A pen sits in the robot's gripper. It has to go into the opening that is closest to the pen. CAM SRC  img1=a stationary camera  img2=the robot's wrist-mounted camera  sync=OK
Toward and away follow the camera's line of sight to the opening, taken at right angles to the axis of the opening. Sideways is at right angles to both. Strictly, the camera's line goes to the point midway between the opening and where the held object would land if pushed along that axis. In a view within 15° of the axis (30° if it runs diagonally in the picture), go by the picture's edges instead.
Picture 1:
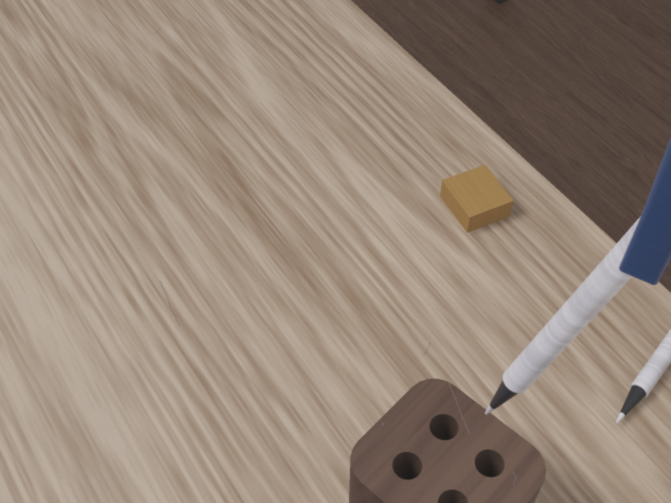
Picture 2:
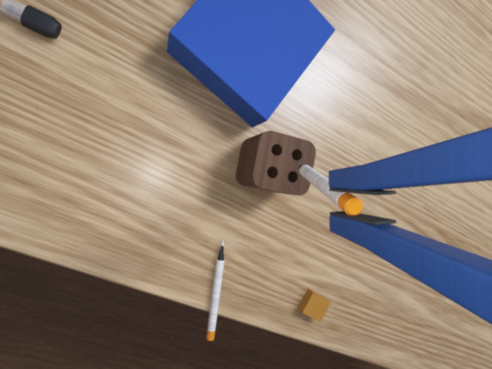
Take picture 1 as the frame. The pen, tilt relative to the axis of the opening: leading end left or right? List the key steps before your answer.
Leading end at (486,413)
50 mm back along its center line: (567,323)
If it were straight, that would be at (511,324)
The difference has a component of 54.0 px right
At about 3.81 px/mm, that's 54.0 / 3.81 = 14.2 mm
Its back end leans asin(14.2 / 50) = 16° that way, so its leading end points left
=> Left
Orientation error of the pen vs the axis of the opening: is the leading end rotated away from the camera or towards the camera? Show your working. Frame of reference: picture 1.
Leading end at (486,413)
50 mm back along its center line: (567,323)
If it were straight, that would be at (511,324)
The difference has a component of 22.9 px away from the camera
At about 3.0 px/mm, that's 22.9 / 3.0 = 7.6 mm
Its back end leans asin(7.6 / 50) = 9° that way, so its leading end points towards the camera
=> Towards
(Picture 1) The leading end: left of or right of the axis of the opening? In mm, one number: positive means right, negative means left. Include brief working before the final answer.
Leading end at (486,413), opening at (489,463)
Gap along the axis ≈ 39.1 mm
Pushed straight in, it lands at (470,467)
Its miss has a component of 16.7 px left
Scale that way ≈ 2.96 px/mm
Offset = 16.7 / 2.96 = 5.6 mm
=> -5.6
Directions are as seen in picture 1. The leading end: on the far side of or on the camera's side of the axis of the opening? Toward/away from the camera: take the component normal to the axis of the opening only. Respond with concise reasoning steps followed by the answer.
Picture 1: leading end at (486,413), opening at (489,463)
Picture 2: leading end at (298,165), opening at (272,172)
Let g be the gap along the axis, d the offset away from picture 1's camera, and s the offset to the right in picture 1
s ≈ -5.7 mm
In picture 1 it looks 14.1 mm out along the axis: 0.45 g + 0.89 d + 0.02 s = 14.1
In picture 2 it looks -4.7 mm across the axis (down is positive): 0.99 d + 0.17 s = -4.7
Solving: g = 39.0 mm, d = -3.8 mm
=> Camera's side
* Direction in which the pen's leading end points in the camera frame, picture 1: [-0.32, 0.62, 0.72]
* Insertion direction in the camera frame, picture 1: [0.00, 0.62, 0.78]
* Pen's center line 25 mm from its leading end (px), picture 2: (307,172)
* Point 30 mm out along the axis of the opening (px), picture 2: (287,172)
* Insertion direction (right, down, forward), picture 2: [-0.31, -0.03, 0.95]
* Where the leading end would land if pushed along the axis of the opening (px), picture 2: (277,166)
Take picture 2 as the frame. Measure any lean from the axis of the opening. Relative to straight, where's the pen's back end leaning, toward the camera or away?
It's leaning toward the camera.
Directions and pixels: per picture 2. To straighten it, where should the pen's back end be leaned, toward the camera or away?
It should be leaned away from the camera.
